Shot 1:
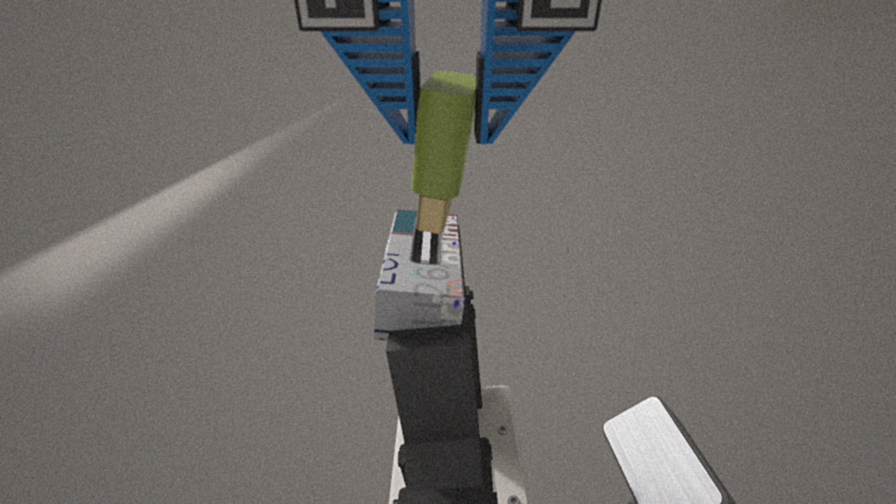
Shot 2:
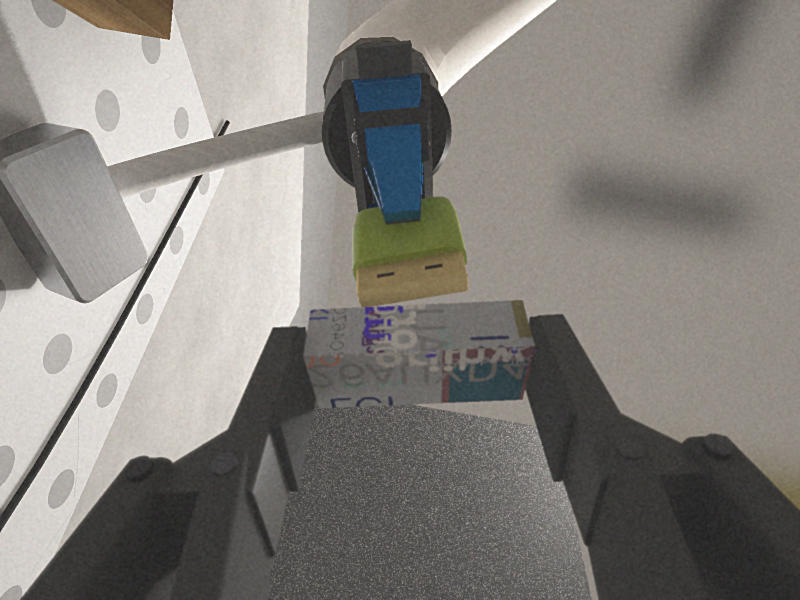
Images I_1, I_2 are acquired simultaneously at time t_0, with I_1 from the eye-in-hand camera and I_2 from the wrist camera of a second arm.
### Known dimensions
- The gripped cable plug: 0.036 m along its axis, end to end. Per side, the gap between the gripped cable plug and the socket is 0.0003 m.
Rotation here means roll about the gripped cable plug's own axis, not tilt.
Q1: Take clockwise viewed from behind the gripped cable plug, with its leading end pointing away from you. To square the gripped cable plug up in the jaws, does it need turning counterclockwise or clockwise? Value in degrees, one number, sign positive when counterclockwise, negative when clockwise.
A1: 6.2
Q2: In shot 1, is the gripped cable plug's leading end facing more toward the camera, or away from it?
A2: Away
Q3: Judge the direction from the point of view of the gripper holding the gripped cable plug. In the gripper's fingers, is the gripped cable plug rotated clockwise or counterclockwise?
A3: Clockwise
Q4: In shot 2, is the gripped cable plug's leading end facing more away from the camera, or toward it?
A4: Toward
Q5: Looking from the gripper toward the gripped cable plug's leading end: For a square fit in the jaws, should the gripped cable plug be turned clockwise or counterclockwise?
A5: Counterclockwise
